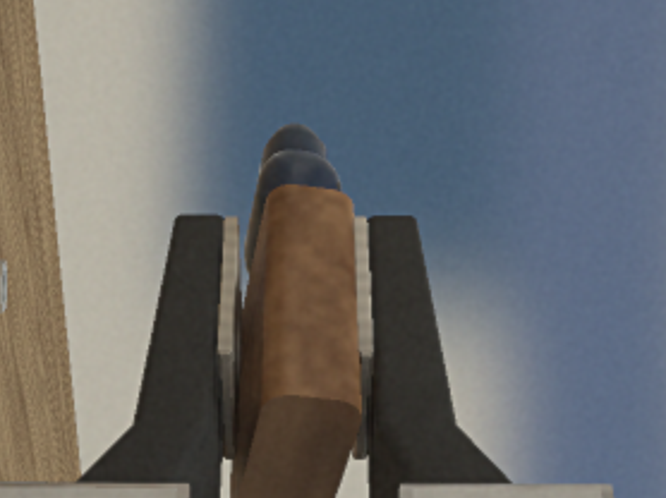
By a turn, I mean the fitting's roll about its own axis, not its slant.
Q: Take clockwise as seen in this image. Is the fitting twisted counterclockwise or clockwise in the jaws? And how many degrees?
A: clockwise, 10°

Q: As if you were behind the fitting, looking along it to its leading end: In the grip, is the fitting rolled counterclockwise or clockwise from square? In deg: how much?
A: clockwise, 10°

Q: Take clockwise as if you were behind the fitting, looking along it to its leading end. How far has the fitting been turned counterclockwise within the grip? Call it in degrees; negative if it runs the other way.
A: -10
